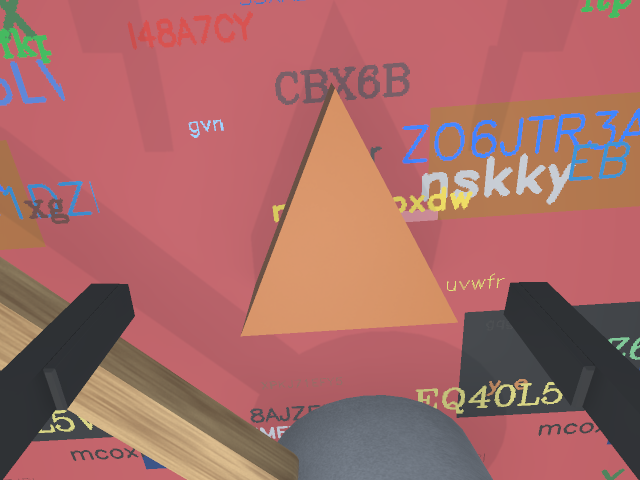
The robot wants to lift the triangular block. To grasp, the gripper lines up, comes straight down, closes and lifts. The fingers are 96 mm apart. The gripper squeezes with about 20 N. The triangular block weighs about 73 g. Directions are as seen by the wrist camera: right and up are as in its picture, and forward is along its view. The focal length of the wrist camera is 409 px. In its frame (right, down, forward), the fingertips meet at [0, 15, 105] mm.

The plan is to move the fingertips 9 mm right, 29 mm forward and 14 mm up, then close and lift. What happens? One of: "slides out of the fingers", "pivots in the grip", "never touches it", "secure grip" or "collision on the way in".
secure grip
